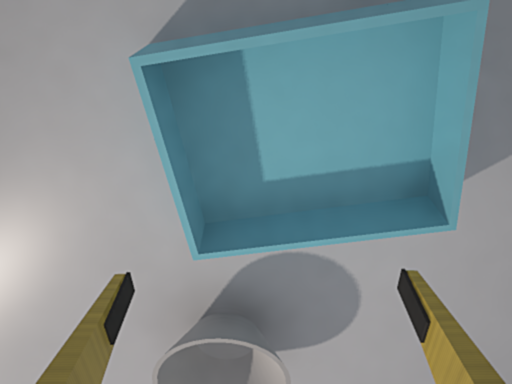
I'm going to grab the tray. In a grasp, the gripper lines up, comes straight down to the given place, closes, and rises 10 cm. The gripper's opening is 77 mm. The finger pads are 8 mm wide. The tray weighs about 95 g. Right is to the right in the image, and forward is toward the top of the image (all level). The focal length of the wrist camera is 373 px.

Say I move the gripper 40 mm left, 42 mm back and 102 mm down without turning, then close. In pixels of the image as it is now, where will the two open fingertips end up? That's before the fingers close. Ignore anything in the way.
[127, 207] and [259, 205]

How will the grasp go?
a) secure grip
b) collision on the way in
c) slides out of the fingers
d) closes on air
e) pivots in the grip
a
